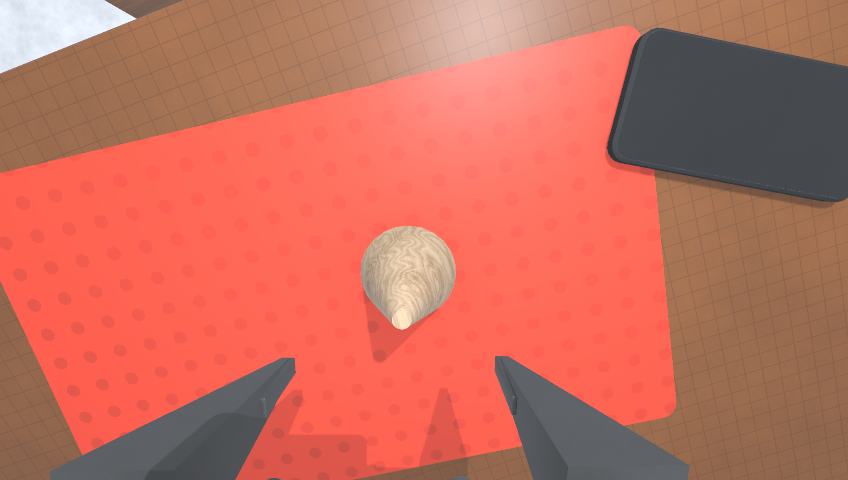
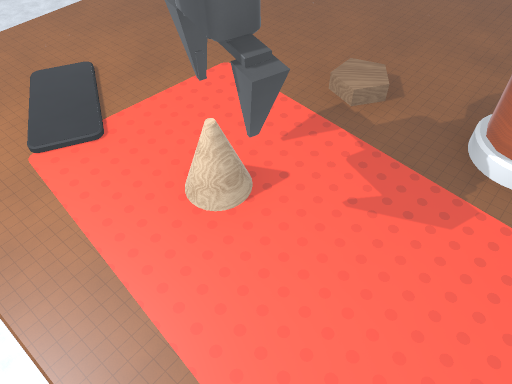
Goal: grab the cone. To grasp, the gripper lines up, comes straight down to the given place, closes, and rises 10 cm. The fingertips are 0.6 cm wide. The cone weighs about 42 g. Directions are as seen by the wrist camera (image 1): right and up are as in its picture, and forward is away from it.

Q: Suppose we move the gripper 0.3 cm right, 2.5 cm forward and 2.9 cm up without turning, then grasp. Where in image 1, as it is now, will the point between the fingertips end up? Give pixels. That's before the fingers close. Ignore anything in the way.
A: (406, 278)

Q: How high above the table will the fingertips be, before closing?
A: 5.0 cm

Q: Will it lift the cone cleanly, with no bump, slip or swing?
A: No.
